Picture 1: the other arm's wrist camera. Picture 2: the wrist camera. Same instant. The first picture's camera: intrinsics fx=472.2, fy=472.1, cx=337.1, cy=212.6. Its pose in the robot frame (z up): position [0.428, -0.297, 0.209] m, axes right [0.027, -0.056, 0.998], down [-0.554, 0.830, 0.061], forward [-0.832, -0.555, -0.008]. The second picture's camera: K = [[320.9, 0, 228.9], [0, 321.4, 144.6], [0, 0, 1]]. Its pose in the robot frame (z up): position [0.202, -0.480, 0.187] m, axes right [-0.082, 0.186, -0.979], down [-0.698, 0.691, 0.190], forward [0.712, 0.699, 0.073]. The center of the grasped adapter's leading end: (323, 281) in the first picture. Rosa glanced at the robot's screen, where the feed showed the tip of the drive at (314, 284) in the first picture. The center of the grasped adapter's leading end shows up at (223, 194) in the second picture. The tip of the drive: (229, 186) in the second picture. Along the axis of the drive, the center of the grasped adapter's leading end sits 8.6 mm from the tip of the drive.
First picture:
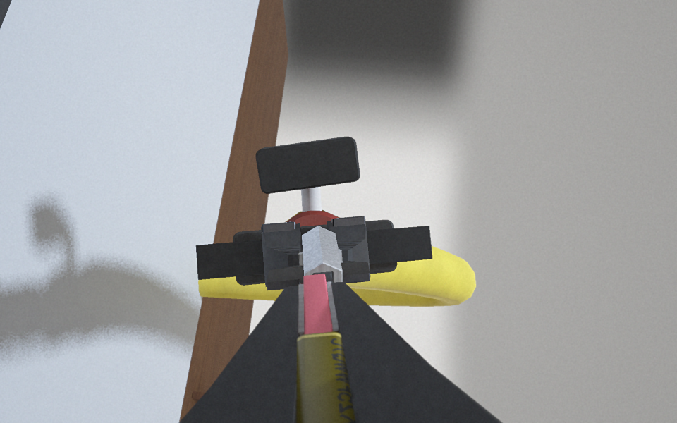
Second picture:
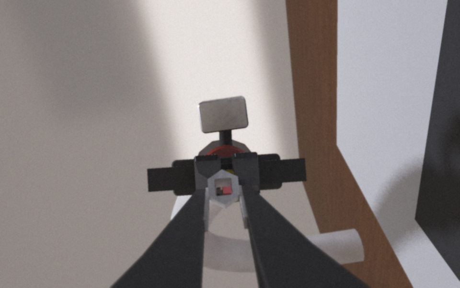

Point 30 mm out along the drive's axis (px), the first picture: (312, 253)
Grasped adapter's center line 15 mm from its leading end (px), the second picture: (223, 189)
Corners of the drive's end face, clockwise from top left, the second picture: (222, 180), (235, 179), (236, 192), (223, 193)
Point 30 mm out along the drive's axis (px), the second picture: (230, 193)
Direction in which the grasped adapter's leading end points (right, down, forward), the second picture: [-0.01, 0.26, 0.96]
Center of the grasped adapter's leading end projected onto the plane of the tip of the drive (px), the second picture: (223, 192)
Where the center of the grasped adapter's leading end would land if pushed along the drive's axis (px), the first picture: (324, 291)
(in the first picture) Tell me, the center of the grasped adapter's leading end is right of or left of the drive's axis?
Right
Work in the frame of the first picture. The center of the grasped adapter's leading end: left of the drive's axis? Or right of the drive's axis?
Right
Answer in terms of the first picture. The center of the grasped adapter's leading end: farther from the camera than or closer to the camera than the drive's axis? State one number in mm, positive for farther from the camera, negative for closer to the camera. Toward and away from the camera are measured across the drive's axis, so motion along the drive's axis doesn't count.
2.6
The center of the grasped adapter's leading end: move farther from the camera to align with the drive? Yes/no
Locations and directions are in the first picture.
No
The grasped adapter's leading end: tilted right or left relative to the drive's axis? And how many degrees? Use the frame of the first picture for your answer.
0.1° right
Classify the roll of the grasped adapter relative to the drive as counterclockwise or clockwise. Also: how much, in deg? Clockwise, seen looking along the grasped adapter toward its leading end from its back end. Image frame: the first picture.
1.4° counterclockwise
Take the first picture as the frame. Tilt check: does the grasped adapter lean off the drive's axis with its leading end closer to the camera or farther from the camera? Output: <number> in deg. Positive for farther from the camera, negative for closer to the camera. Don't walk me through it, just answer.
12.7
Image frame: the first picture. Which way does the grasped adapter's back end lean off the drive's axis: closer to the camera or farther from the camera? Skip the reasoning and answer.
Closer
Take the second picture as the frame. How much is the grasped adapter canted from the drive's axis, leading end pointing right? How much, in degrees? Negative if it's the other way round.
0.5
